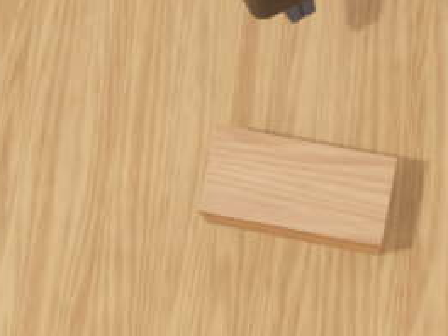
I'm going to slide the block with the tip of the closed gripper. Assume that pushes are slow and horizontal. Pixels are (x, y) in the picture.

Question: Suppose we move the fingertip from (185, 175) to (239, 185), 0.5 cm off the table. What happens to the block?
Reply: It slides along with almost no turn.
